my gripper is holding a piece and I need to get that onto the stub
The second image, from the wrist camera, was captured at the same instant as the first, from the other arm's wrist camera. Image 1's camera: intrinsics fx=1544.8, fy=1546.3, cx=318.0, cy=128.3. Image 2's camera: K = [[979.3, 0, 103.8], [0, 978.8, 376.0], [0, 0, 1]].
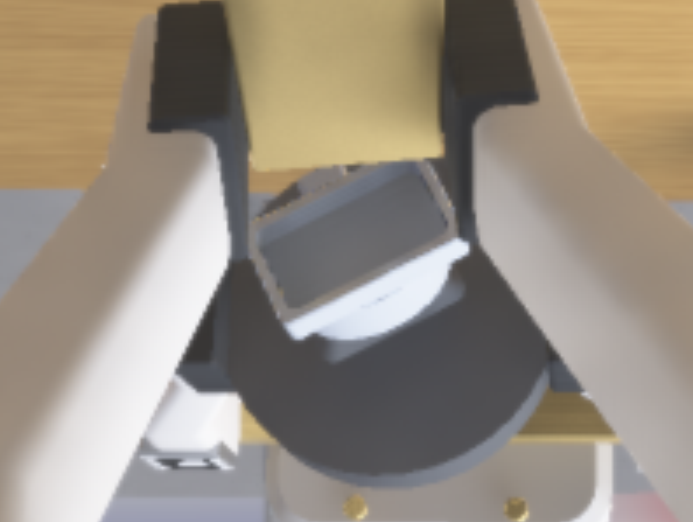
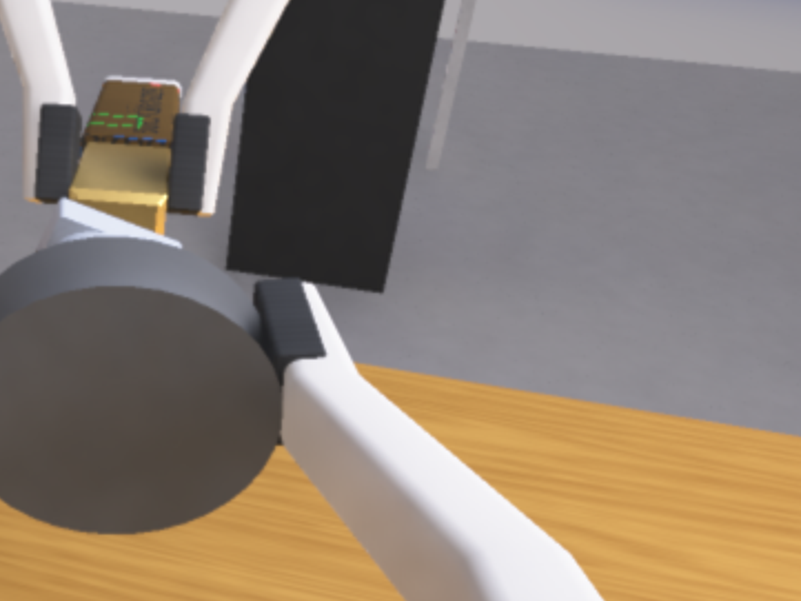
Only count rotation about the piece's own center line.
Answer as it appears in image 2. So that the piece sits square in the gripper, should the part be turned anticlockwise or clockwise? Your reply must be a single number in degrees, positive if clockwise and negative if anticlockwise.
-27
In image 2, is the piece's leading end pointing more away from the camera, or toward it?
away
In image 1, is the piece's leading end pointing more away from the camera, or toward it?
toward
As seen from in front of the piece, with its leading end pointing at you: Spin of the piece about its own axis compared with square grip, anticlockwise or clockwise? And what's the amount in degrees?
anticlockwise, 27°
